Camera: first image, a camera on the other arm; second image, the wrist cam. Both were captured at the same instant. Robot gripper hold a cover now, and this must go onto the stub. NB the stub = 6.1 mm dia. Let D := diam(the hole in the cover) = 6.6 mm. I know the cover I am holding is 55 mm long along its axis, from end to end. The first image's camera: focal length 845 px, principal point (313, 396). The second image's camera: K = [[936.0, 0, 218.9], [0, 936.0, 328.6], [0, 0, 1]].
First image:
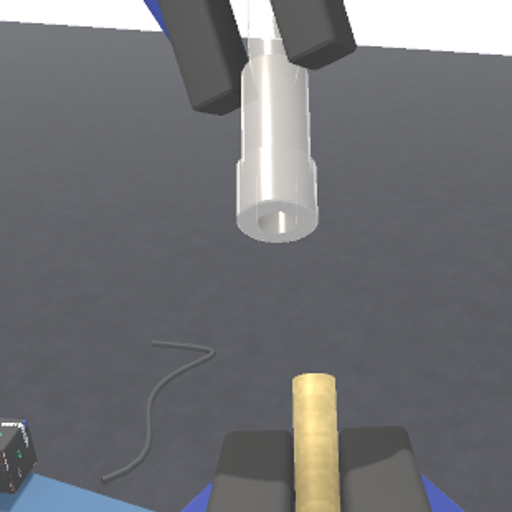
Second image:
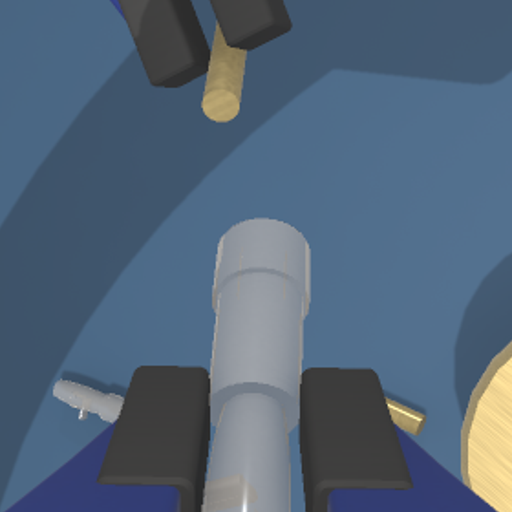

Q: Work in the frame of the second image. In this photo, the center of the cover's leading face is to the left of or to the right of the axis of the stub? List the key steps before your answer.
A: Leading end at (263, 252), stub at (220, 105)
Gap along the axis ≈ 30.2 mm
Pushed straight on, it lands at (273, 132)
Its miss has a component of 55.7 px to the right
Scale that way ≈ 6.11 px/mm
Offset = 55.7 / 6.11 = 9.1 mm
So: right

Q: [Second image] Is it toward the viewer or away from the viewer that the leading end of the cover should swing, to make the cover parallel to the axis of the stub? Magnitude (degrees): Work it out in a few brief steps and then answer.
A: If it were straight, the cover would be seen about 41° from end-on
It's seen about 42° from end-on
Its rear end leans 42 - 41 = 1° away from the viewer, so its leading end points toward the viewer
So: 1° away

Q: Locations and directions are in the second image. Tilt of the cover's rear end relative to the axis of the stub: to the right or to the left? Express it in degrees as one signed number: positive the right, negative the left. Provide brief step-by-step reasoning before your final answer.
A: Leading end at (263, 252)
30 mm back along its center line: (252, 419)
If it were straight, that would be at (250, 416)
The difference has a component of 3.1 px to the right
At about 8.29 px/mm, that's 3.1 / 8.29 = 0.4 mm
Its rear end leans asin(0.4 / 30) = 1° that way, so its leading end points to the left
So: 1

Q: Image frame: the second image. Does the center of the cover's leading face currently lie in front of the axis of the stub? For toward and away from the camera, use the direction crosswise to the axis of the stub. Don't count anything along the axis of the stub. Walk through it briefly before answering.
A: The second image: leading end at (263, 252), stub at (220, 105)
The first image: leading end at (277, 223), stub at (313, 380)
Let g be the gap along the axis, d the offset away from the second image's camera, and s the offset to the right in the second image
s ≈ 9.1 mm
In the second image it looks 19.2 mm out along the axis: 0.54 g + 0.84 d - 0.05 s = 19.2
In the first image it looks 25.7 mm out along the axis: 0.94 g - 0.27 d - 0.19 s = 25.7
Solving: g = 30.3 mm, d = 3.9 mm
So: no
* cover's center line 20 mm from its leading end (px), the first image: (275, 120)
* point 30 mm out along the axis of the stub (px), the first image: (307, 195)
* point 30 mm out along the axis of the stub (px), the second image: (202, 223)
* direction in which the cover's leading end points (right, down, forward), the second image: [0.08, -0.73, 0.68]
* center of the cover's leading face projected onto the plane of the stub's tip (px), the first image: (280, 399)
